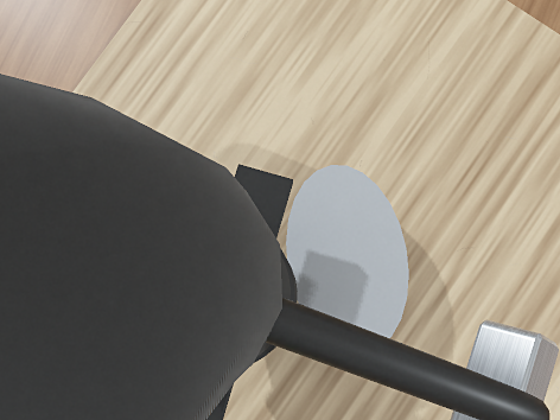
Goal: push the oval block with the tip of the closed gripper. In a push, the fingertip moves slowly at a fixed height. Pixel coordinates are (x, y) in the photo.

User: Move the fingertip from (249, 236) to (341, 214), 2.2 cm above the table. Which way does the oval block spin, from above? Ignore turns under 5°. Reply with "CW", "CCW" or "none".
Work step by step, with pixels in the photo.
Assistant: In the photo, it goes mostly right.
The center of mass is at (345, 261).
The push's line passes above the center of mass.
Pushing right, above the center of mass, turns it clockwise.
Answer: CW
